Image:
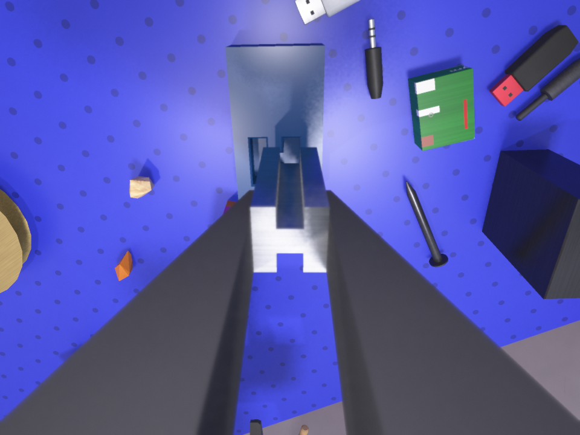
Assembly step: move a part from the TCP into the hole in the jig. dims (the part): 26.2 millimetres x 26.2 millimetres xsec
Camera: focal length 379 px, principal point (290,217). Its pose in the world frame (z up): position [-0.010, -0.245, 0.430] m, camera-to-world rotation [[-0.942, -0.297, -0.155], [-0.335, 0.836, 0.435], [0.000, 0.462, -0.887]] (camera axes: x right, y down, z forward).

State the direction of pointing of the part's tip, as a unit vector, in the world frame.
[0.00, 0.00, -1.00]
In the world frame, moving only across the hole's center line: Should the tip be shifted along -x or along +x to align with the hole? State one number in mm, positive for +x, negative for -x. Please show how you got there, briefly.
Move right ≈ -8.0 mm, along [-0.96, -0.28, 0.00]
Move farther from the camera ≈ 2.1 mm, along [-0.28, 0.96, 0.00]
x: -8.0 × -0.96 + 2.1 × -0.28 = 7.1 mm
Final answer: 7.1
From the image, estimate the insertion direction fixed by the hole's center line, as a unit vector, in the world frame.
[0.00, 0.00, -1.00]
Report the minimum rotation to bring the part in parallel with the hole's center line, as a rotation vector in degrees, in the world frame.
[0, 0, 0]
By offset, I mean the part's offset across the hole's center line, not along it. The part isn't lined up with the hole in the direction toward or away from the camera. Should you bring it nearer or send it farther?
Farther
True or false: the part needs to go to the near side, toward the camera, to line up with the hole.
False
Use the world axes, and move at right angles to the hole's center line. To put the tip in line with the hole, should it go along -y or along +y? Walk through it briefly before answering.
Move right ≈ -8.0 mm, along [-0.96, -0.28, 0.00]
Move farther from the camera ≈ 2.1 mm, along [-0.28, 0.96, 0.00]
y: -8.0 × -0.28 + 2.1 × 0.96 = 4.3 mm
Final answer: +y
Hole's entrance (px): (275,162)
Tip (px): (290,172)
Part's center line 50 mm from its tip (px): (290,218)
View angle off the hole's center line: 19°
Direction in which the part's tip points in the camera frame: [0.00, -0.46, 0.89]
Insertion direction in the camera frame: [0.00, -0.46, 0.89]
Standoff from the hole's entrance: 19.7 mm
